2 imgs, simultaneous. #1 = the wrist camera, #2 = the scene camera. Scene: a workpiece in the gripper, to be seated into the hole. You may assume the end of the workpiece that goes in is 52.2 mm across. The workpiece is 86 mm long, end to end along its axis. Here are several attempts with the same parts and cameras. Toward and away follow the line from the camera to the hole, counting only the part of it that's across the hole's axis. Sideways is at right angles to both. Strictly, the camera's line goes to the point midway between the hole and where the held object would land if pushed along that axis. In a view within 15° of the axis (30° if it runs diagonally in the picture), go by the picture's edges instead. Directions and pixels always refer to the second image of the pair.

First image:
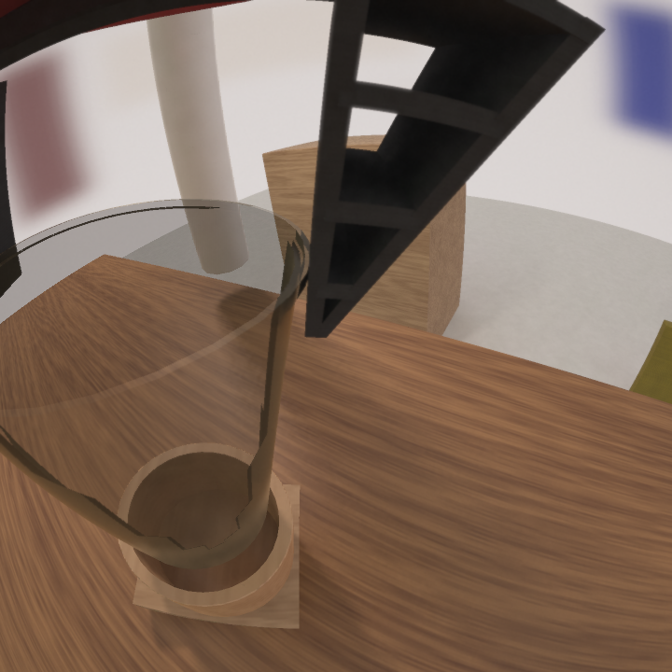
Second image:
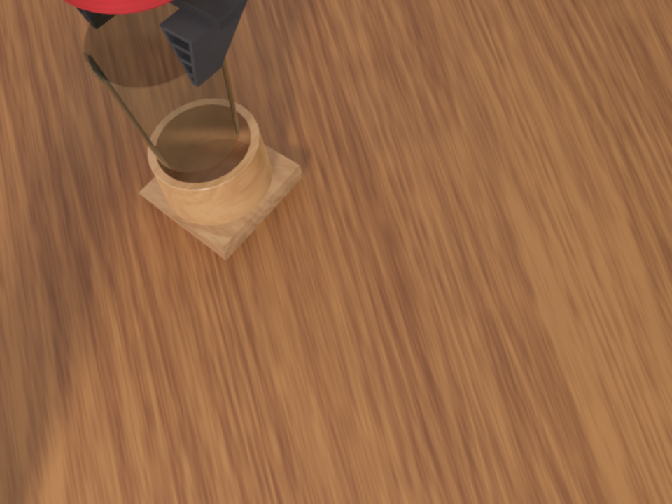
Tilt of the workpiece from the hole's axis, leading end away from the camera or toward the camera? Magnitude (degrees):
0 degrees

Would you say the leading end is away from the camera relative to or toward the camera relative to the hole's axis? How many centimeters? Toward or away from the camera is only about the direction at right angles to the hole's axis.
Toward, 0.18 cm

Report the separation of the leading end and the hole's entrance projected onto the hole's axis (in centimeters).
1.04 cm

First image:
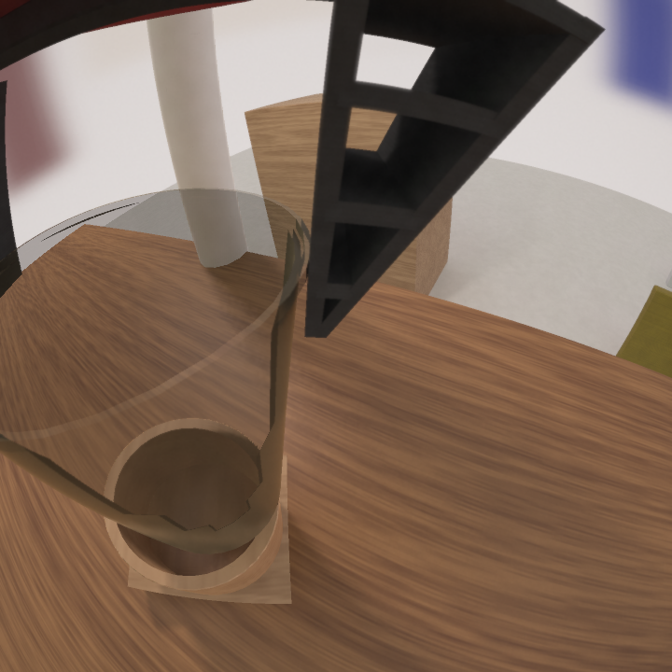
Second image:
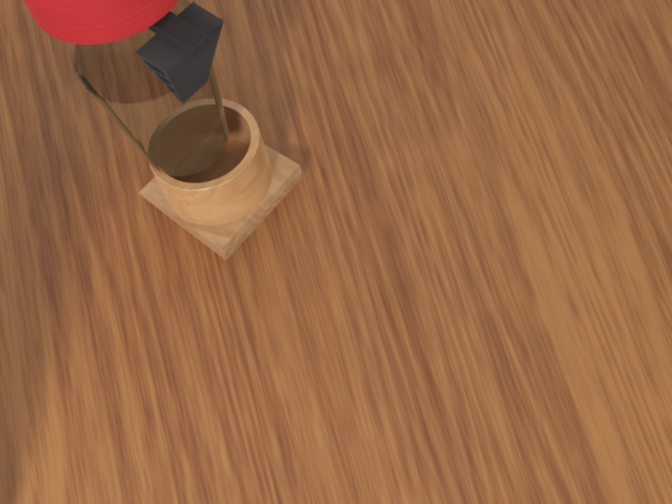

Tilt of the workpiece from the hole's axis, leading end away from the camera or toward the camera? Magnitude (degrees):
Away, 4 degrees

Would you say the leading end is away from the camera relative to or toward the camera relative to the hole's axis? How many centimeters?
Away, 0.54 cm

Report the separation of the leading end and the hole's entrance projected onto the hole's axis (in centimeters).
0.32 cm

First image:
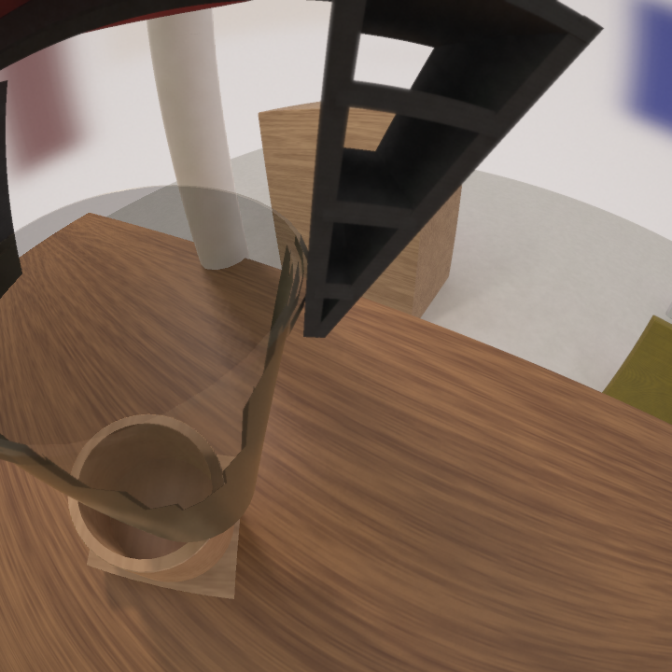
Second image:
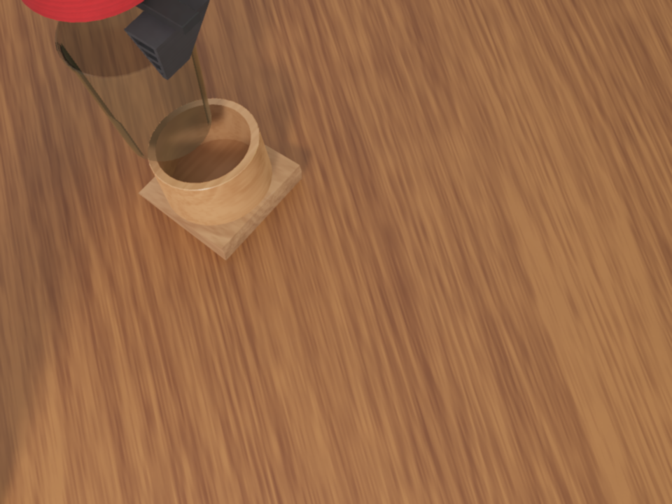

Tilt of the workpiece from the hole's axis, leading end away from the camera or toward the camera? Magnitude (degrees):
0 degrees

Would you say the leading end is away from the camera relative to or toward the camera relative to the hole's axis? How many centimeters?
Away, 1.48 cm

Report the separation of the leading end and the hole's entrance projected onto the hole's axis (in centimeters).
0.92 cm
